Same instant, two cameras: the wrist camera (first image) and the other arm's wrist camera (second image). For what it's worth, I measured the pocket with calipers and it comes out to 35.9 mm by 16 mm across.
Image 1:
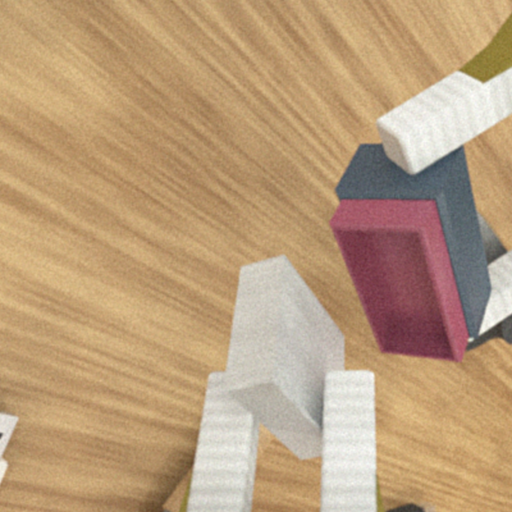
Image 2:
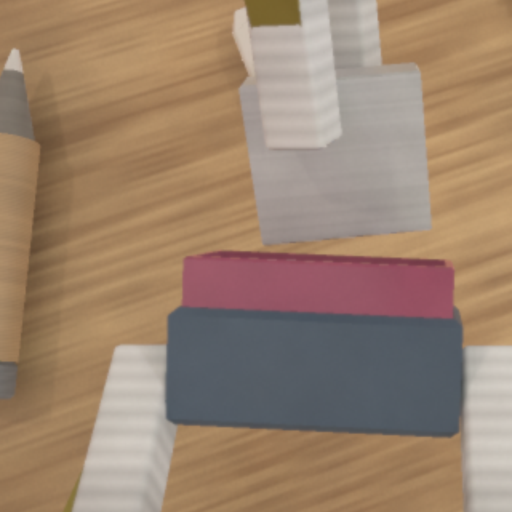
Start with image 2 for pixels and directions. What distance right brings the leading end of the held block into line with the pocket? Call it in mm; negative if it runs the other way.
-3.2

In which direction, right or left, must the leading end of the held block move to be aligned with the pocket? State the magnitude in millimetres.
Left, 3.2 mm

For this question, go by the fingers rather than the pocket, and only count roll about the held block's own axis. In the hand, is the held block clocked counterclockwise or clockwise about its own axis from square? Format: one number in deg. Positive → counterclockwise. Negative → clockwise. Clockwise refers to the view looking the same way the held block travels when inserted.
21

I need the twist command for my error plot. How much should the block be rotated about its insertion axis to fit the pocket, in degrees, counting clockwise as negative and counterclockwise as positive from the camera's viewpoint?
-5°

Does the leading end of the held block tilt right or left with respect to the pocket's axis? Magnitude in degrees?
Right, 8°

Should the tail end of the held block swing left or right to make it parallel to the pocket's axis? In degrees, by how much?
Right, 8°

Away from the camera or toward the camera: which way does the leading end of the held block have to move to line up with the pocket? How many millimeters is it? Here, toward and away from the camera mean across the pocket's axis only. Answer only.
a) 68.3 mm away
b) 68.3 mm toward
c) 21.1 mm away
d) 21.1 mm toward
d

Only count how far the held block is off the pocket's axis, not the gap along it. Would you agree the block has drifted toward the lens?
No

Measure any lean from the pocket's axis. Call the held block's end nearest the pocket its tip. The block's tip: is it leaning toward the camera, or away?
away

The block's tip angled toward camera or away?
away
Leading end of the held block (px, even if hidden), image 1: [296, 302]
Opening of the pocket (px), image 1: [398, 298]
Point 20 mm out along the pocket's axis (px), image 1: [365, 382]
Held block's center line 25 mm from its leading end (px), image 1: [288, 411]
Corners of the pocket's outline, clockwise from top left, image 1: [335, 229], [418, 232], [454, 359], [383, 350]
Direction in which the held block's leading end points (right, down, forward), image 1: [0.01, -0.76, 0.65]
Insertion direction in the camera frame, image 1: [0.35, -0.71, 0.61]
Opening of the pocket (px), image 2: [327, 258]
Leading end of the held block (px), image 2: [347, 229]
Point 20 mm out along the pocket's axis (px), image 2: [331, 125]
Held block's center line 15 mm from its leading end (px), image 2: [338, 147]
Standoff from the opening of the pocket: 3.8 mm
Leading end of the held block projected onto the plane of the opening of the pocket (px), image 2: [346, 251]
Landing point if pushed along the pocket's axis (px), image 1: [303, 288]

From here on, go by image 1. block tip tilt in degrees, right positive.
-19

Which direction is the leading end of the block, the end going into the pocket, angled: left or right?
left
